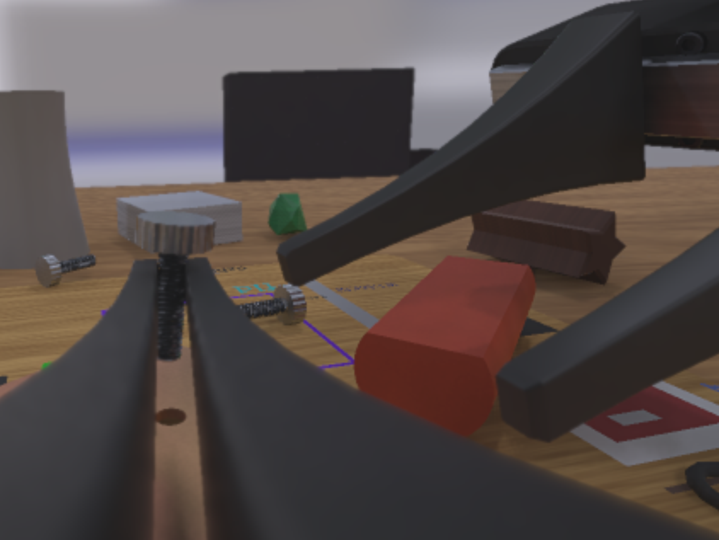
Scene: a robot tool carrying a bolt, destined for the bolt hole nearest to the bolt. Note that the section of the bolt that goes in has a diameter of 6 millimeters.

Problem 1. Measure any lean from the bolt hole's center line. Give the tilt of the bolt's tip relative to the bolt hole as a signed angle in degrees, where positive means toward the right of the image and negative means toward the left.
-6°

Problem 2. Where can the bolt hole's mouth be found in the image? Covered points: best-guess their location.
[170, 416]

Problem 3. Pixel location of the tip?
[166, 355]

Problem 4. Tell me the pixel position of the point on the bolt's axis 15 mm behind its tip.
[171, 281]

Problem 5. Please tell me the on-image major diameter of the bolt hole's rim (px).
32

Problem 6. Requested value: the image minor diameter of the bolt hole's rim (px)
17

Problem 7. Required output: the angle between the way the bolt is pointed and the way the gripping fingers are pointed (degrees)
90

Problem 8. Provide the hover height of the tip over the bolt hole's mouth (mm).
13.4

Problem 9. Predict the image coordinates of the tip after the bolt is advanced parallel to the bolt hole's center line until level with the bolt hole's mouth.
[168, 418]

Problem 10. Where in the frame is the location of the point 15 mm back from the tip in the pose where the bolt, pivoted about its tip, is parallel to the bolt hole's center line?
[163, 281]
